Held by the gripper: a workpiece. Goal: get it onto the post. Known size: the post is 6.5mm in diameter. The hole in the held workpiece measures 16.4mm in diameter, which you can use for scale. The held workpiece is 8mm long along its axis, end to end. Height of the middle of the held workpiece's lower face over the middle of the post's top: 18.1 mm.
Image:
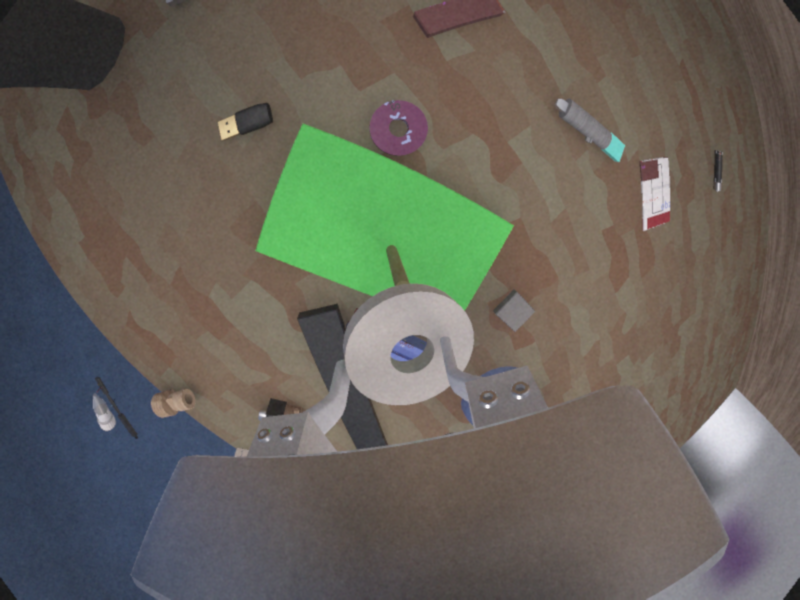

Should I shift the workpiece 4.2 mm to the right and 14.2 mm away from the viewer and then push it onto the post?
Not yet. That move goes the wrong way. Tilt the workpiece's rear end 8 degrees to the left, pivoting on its leading end. Move the workpiece 4.2 mm to the right and 14.2 mm toward the viewer. Then slide it straight on.
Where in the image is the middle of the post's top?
(403,288)
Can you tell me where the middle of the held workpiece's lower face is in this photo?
(406,343)
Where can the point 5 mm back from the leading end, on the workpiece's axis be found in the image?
(410,350)
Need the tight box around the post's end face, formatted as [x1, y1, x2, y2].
[395, 280, 410, 295]
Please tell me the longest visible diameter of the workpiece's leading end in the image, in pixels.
125
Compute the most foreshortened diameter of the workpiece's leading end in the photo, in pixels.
104
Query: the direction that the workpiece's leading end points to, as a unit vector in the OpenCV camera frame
[-0.24, -0.38, 0.89]
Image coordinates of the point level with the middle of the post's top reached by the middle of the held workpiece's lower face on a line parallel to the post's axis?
(401,319)
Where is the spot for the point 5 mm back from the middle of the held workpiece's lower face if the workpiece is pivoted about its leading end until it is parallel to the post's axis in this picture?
(408,350)
